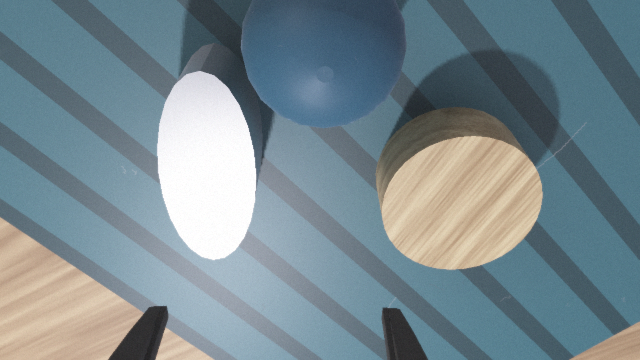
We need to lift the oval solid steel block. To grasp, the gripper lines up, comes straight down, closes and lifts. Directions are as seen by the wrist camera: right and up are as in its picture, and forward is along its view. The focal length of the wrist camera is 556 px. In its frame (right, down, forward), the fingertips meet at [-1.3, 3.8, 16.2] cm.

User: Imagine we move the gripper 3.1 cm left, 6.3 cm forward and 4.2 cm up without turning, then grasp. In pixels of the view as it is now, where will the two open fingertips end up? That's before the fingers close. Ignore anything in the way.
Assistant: [133, 170] and [287, 172]

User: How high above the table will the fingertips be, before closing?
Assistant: 2.6 cm

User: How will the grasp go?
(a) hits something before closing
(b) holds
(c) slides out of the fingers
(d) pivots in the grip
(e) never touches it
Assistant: b

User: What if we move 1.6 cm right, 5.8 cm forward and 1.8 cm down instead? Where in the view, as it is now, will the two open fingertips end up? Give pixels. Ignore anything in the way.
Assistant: [249, 320] and [406, 322]

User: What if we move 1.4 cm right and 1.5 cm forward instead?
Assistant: [225, 299] and [420, 301]

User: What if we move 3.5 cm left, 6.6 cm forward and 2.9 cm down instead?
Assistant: [126, 343] and [277, 344]
